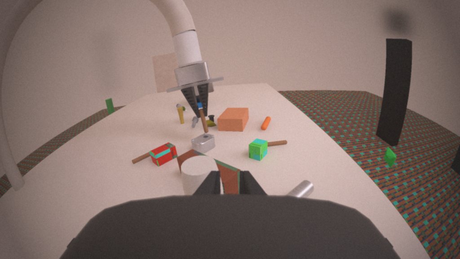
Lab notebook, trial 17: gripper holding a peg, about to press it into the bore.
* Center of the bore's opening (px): x=205, y=136
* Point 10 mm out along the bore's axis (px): x=205, y=131
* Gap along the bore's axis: 7.7 mm
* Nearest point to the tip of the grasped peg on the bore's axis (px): x=205, y=133
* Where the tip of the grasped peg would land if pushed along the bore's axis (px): x=207, y=136
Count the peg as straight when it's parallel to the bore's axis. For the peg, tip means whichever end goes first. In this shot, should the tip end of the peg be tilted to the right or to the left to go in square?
It should be tilted to the left.
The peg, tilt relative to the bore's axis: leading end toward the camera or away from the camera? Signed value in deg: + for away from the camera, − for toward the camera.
-1.8
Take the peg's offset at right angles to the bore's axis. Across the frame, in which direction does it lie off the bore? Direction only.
right
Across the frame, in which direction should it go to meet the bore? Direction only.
left
